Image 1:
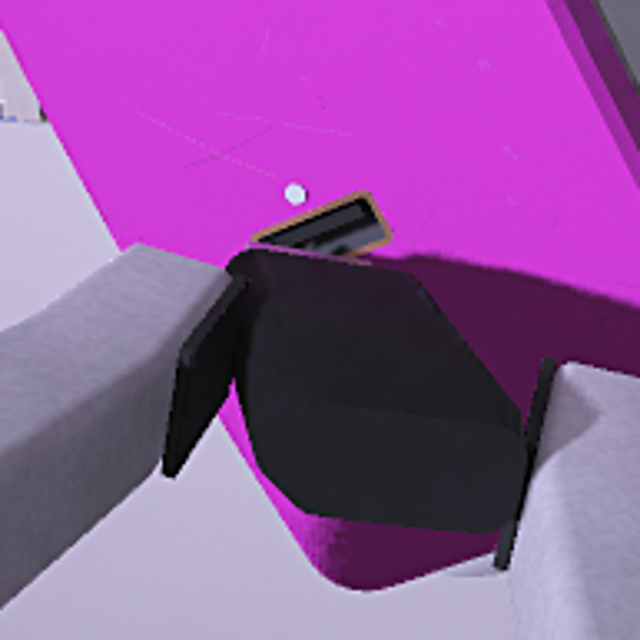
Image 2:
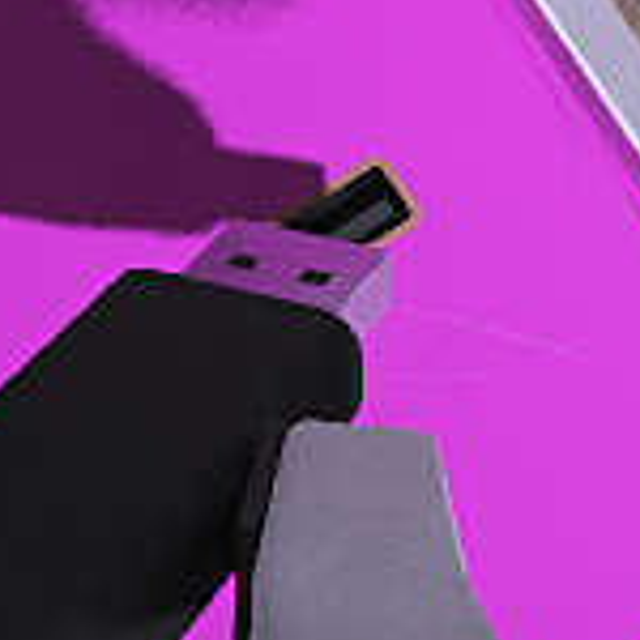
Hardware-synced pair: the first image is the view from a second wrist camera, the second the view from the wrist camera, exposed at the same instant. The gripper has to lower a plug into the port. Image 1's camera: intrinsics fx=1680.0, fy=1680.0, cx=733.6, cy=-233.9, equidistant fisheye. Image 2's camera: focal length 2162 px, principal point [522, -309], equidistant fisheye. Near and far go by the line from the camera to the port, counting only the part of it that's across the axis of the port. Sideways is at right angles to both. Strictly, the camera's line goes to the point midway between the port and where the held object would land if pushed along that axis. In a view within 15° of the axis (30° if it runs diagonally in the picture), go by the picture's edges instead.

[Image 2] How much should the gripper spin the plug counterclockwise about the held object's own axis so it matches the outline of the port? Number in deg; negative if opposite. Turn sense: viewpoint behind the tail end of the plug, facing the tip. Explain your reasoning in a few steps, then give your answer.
Across its tip, its midline runs from [234, 243] to [393, 278]
Matched to the port, that would run from [252, 292] to [376, 227]
So it's rolled about 38° clockwise
Answer: +38
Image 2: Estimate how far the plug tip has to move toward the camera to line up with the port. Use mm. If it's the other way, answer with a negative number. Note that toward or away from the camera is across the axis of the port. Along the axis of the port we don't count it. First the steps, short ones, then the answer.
Image 2: tip at [313, 261], port at [327, 233]
Image 1: tip at [305, 273], port at [321, 238]
Let g be the gap along the axis, d the offset away from image 2's camera, and s the offset to the right in image 2
s ≈ -0.1 mm
In image 2 it looks 2.2 mm out along the axis: 0.28 g + 0.96 d = 2.2
In image 1 it looks 3.6 mm out along the axis: 0.44 g - 0.89 d - 0.12 s = 3.6
Solving: g = 8.0 mm, d = -0.1 mm
Answer: -0.1
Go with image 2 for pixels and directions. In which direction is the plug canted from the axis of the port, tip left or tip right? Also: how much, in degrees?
10 degrees right
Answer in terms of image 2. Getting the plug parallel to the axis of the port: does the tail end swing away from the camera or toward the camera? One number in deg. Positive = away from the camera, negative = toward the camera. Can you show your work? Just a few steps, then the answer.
If it were straight, the plug would be seen about 17° from end-on
It's seen about 37° from end-on
Its tail end leans 37 - 17 = 20° away from the camera, so its tip points toward the camera
Answer: -20
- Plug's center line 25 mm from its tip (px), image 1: [343, 351]
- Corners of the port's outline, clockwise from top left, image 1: [256, 239], [364, 195], [387, 236], [278, 280]
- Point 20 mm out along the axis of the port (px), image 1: [277, 329]
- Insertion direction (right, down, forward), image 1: [-0.04, -0.13, 0.99]
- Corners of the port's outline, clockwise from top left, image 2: [241, 249], [378, 163], [414, 215], [278, 301]
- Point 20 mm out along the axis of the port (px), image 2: [290, 310]
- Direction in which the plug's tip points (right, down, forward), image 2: [0.32, -0.22, 0.92]
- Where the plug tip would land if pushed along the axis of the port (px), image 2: [326, 232]
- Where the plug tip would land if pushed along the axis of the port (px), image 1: [321, 239]
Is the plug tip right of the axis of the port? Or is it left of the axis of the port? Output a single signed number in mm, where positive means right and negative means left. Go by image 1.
+0.1
